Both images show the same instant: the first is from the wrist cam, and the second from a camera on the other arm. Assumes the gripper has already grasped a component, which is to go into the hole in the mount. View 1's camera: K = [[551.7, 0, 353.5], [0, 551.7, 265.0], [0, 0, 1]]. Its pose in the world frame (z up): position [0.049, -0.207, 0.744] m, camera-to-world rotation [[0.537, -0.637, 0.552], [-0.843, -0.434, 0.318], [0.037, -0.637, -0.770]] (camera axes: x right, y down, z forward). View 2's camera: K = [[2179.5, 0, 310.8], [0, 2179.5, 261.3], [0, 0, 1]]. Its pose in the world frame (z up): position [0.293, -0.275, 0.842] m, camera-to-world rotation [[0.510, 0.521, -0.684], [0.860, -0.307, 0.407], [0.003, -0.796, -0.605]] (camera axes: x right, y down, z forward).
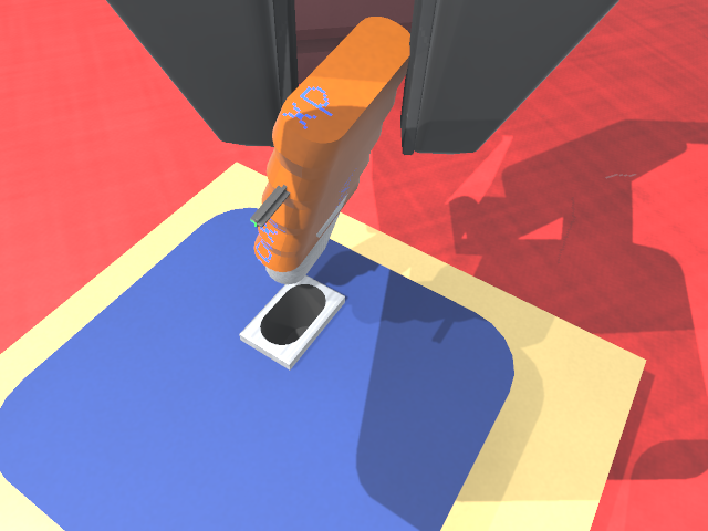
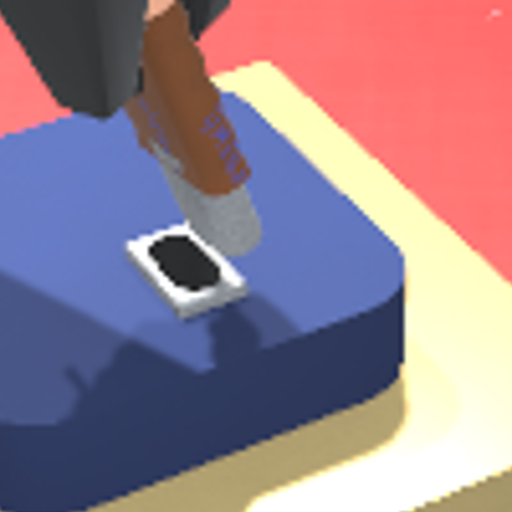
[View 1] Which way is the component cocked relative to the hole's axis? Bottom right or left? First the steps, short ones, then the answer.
Bottom at (296, 253)
30 mm back along its center line: (333, 136)
If it were straight, that would be at (285, 89)
The difference has a component of 42.9 px right
At about 8.57 px/mm, that's 42.9 / 8.57 = 5.0 mm
Its top leans asin(5.0 / 30) = 10° that way, so its bottom points left
Answer: left

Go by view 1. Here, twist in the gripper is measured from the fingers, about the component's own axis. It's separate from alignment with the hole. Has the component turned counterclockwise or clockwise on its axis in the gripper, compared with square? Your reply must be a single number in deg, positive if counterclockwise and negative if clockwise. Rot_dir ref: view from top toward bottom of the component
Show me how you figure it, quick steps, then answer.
Across its bottom, its midline runs from (279, 242) to (313, 264)
Square in the fingers, that would run from (276, 250) to (316, 256)
So it's rolled about 29° clockwise
Answer: -29

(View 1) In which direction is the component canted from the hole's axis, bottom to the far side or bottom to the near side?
far side

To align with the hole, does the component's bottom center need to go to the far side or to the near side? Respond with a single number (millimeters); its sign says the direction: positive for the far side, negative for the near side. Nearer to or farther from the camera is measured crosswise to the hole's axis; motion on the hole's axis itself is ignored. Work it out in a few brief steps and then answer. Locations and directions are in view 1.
View 1: bottom at (296, 253), hole at (293, 313)
View 2: bottom at (226, 230), hole at (185, 262)
Let g be the gap along the axis, d the offset away from view 1's camera, and s the offset to the right in view 1
s ≈ 1.1 mm
In view 1 it looks 9.6 mm out along the axis: 0.57 g + 0.82 d - 0.01 s = 9.6
In view 2 it looks 3.8 mm out along the axis: 0.8 g - 0.24 d - 0.55 s = 3.8
Solving: g = 7.5 mm, d = 6.5 mm
Answer: -6.5

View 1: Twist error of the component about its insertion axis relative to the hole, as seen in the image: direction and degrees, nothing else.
counterclockwise 4°
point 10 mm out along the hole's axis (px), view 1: (290, 275)
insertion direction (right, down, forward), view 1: [-0.04, 0.64, 0.77]
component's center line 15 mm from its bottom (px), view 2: (188, 142)
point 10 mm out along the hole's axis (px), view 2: (182, 200)
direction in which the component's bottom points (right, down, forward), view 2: [0.29, 0.72, 0.64]
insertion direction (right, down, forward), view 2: [0.00, 0.80, 0.60]
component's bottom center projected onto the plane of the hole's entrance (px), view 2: (227, 277)
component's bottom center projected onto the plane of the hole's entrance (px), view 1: (298, 282)

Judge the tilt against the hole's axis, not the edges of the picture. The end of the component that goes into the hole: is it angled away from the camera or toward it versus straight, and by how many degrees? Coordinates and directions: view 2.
Away from the camera, 3°

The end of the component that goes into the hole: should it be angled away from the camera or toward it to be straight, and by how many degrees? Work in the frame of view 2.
Toward the camera, 3°
